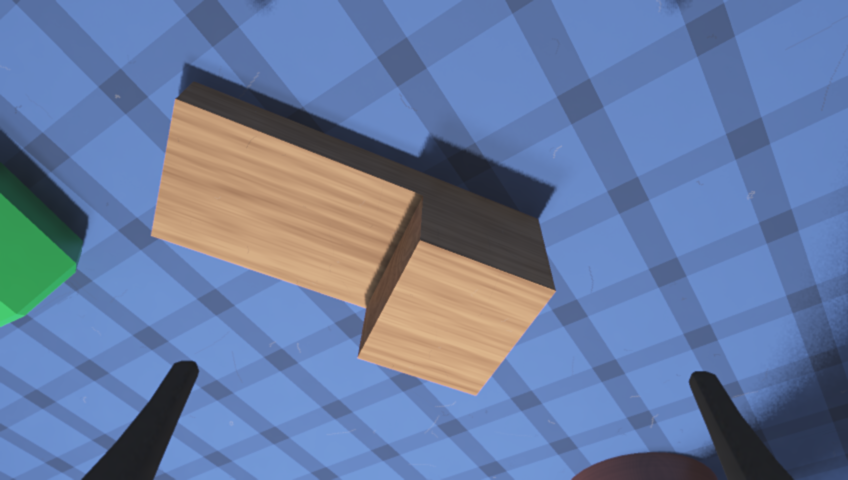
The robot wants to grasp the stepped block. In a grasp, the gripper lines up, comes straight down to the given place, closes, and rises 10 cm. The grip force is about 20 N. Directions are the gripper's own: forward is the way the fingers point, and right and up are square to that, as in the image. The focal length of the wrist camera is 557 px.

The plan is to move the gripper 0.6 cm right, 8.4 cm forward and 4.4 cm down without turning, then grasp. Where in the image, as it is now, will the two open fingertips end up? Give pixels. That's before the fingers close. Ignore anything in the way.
(325, 274) and (594, 279)

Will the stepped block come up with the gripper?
Yes.

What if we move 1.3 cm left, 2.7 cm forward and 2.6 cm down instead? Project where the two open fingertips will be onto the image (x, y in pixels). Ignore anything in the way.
(212, 356) and (579, 363)

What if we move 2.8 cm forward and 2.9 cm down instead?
(260, 362) and (624, 370)

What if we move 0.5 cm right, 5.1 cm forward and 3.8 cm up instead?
(255, 93) and (676, 95)

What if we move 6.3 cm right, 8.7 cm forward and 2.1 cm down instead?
(480, 222) and (770, 225)

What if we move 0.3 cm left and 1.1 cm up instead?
(166, 326) and (688, 336)

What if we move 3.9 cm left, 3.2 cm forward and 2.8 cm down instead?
(127, 346) and (478, 353)

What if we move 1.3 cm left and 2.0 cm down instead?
(161, 424) and (604, 435)
